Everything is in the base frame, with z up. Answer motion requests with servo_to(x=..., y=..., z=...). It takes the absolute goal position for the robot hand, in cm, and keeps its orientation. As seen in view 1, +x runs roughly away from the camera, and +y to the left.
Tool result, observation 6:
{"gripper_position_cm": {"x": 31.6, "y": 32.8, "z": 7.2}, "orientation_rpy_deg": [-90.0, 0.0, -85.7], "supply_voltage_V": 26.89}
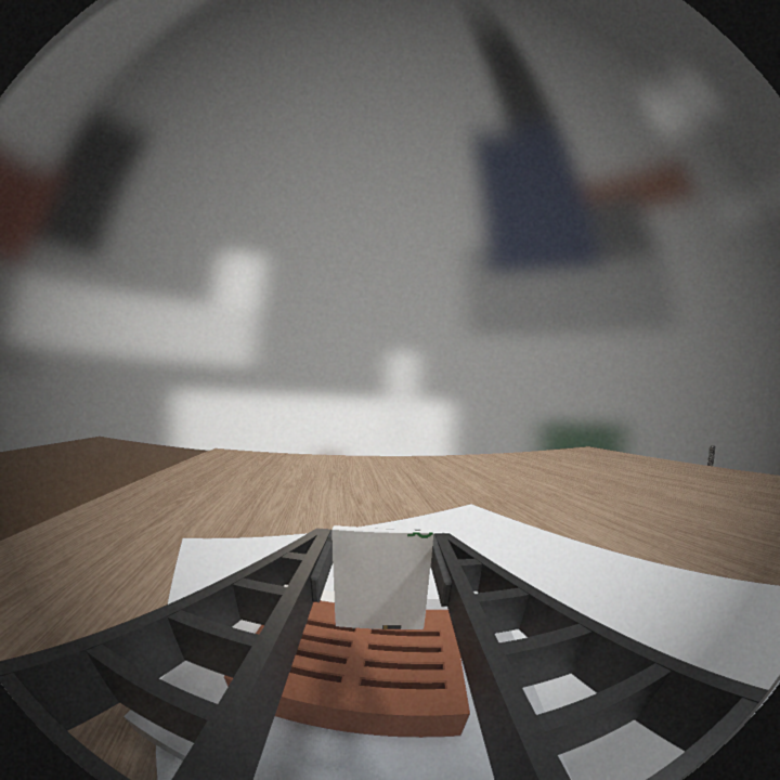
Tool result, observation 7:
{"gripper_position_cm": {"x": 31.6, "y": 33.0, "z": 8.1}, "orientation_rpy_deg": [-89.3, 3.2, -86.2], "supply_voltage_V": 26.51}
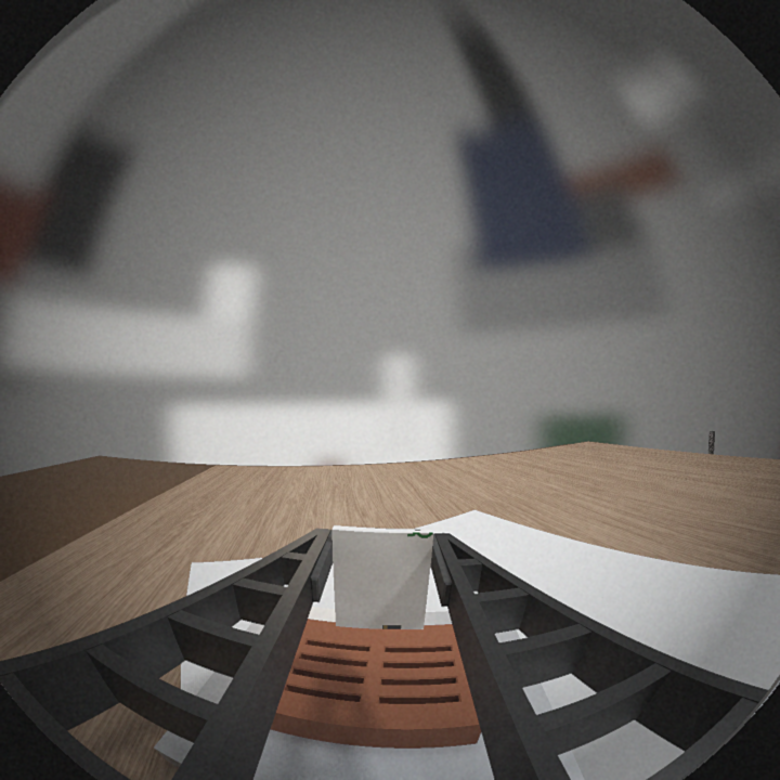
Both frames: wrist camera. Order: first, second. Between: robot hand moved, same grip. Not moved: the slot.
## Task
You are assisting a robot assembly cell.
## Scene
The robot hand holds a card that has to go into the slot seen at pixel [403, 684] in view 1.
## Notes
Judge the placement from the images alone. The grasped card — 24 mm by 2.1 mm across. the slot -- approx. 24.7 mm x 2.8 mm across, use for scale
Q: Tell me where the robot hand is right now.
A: {"x": 31.6, "y": 33.0, "z": 8.1}
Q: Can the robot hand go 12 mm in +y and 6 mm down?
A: servo_to(x=31.6, y=34.2, z=7.5)
